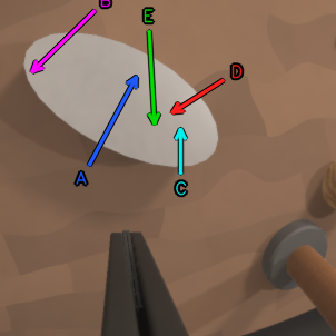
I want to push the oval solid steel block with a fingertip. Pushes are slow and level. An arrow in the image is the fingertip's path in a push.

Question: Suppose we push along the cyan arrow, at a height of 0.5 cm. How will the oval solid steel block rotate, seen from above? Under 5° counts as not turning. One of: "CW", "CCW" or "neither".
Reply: CCW
